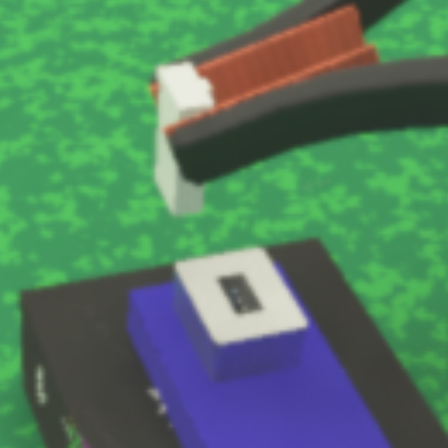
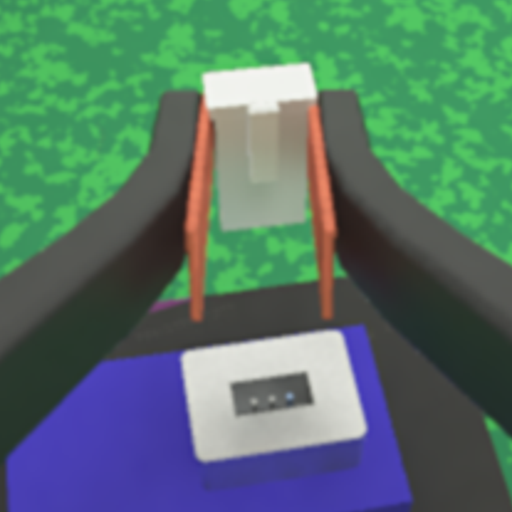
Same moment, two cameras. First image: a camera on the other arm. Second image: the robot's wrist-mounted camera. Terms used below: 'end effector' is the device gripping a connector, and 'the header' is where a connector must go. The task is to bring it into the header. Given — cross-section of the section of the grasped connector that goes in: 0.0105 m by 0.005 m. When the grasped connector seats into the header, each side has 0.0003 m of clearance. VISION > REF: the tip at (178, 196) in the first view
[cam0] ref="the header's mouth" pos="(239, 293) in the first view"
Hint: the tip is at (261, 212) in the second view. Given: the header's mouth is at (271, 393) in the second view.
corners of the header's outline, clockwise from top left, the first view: (214, 277), (243, 272), (265, 310), (236, 316)
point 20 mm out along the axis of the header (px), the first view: (248, 205)
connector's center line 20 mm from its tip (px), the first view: (184, 95)
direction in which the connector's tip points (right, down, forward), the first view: [-0.05, 0.74, 0.67]
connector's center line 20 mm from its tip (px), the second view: (259, 97)
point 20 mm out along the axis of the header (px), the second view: (270, 310)
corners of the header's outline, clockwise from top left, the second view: (229, 382), (307, 370), (315, 404), (235, 416)
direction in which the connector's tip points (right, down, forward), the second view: [-0.05, 0.66, 0.75]
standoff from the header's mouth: 23.6 mm
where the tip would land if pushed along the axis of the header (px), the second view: (263, 318)
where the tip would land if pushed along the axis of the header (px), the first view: (171, 302)

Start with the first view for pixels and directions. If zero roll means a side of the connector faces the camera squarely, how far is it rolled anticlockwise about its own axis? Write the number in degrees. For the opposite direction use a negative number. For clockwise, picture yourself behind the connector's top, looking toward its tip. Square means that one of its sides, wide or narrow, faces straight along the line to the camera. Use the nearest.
20

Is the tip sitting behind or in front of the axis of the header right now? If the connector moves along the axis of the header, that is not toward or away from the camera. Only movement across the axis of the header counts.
in front

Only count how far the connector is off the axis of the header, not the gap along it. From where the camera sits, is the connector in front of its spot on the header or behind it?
in front

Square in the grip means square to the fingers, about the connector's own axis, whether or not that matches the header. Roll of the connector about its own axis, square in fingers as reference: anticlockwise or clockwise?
anticlockwise
